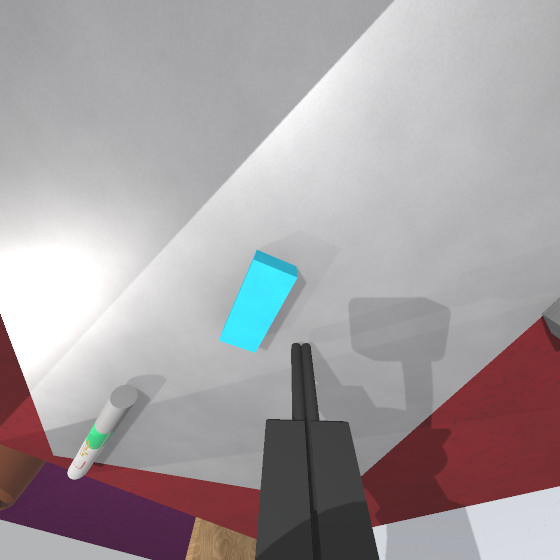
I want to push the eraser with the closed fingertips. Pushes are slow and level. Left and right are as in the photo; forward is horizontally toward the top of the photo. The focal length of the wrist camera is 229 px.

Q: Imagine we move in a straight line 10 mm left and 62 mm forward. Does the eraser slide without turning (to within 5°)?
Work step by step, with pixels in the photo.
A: The push goes from (300, 348) to (284, 248).
In the photo, it goes mostly up.
The center of mass is at (255, 305).
The push's line passes right of the center of mass.
Pushing up, right of the center of mass, turns it counterclockwise.
Answer: No
